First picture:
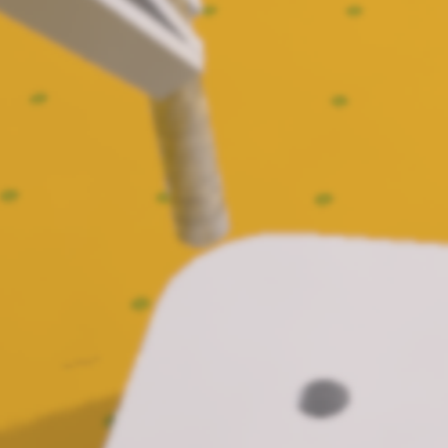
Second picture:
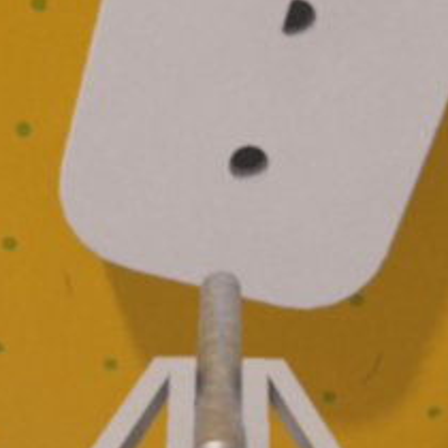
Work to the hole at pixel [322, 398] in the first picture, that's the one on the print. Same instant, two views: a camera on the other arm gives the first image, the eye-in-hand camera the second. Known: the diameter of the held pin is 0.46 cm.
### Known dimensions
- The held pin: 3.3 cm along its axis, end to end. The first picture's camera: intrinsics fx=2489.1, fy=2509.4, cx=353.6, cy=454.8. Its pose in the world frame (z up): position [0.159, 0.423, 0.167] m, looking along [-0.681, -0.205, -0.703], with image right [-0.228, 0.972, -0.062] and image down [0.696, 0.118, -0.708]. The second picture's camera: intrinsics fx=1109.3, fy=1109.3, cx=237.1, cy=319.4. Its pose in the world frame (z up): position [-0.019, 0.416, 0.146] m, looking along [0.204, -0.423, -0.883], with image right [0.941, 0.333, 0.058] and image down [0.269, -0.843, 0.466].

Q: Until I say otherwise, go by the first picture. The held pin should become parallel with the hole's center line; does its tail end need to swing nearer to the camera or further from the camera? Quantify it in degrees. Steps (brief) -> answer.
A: If it were straight, the held pin would be seen about 51° from end-on
It's seen about 54° from end-on
Its tail end leans 54 - 51 = 3° further from the camera, so its tip points nearer to the camera
So: nearer, 3°
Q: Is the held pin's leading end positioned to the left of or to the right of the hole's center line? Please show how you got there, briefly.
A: Tip at (203, 236), hole at (322, 398)
Gap along the axis ≈ 16.4 mm
Pushed straight in, it lands at (222, 377)
Its miss has a component of 96.9 px to the left
Scale that way ≈ 11.15 px/mm
Offset = 96.9 / 11.15 = 8.7 mm
So: left
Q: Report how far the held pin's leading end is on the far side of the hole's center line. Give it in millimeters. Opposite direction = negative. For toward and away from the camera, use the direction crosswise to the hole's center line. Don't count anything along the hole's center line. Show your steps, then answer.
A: The first picture: tip at (203, 236), hole at (322, 398)
The second picture: tip at (220, 285), hole at (249, 164)
Let g be the gap along the axis, d the offset away from the first picture's camera, and s the offset to the right in the first picture
s ≈ -8.7 mm
In the first picture it looks 14.7 mm out along the axis: 0.73 g + 0.69 d + 0.02 s = 14.7
In the second picture it looks -5.9 mm across the axis (right is positive): -0.98 d + 0.19 s = -5.9
Solving: g = 16.3 mm, d = 4.3 mm
So: 4.3
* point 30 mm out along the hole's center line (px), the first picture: (296, 127)
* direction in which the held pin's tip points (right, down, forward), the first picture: [0.12, 0.74, 0.66]
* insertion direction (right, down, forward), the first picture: [0.06, 0.71, 0.70]
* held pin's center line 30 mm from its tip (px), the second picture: (217, 443)
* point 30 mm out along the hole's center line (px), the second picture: (269, 266)
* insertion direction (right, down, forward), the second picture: [-0.06, -0.47, 0.88]
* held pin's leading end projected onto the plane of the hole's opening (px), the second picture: (215, 229)
